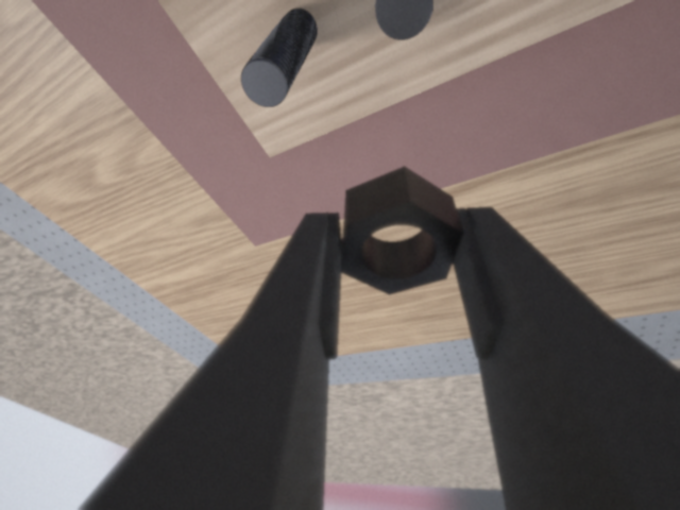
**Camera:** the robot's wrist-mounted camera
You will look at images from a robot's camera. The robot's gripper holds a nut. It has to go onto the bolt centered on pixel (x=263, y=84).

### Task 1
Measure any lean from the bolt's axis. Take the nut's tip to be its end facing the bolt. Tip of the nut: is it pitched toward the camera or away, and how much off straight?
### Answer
Away, 4°
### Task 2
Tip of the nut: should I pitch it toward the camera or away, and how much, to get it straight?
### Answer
Toward, 4°
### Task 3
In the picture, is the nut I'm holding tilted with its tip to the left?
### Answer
Yes
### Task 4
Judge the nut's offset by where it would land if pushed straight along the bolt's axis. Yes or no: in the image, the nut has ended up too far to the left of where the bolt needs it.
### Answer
No
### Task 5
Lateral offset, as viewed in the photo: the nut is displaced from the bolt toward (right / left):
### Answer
Right
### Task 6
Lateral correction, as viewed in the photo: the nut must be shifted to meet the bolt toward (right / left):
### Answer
Left
